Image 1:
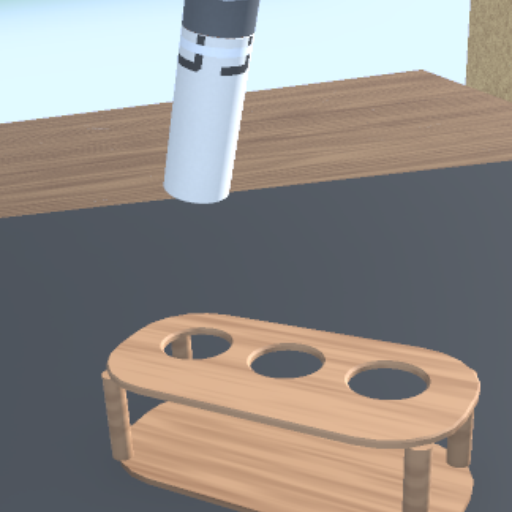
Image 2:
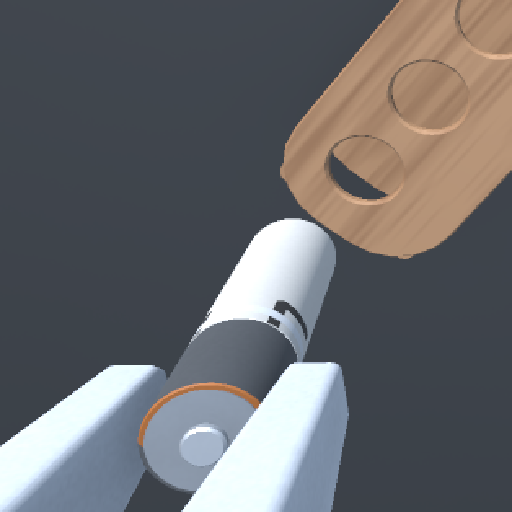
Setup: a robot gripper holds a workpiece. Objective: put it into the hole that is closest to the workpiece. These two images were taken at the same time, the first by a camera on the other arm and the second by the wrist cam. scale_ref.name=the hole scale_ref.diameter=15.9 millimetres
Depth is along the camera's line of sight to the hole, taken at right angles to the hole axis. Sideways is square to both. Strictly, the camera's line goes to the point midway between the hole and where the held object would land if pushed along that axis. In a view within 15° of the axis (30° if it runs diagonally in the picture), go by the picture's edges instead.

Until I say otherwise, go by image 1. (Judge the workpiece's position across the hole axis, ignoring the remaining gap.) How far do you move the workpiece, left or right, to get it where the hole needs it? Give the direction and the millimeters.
3 mm left
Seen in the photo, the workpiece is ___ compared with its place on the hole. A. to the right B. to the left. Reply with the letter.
A
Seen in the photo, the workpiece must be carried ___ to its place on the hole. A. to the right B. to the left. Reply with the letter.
B
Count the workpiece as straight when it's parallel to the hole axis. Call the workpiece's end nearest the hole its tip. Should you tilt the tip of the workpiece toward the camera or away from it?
toward
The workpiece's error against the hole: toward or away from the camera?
Away
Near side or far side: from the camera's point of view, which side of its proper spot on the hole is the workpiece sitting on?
Far side
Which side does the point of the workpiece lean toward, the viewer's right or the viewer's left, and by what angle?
The viewer's left, 11°
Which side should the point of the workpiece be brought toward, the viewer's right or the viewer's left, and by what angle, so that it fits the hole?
The viewer's right, 11°
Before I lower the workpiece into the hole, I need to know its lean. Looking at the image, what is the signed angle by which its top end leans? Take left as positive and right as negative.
-11°
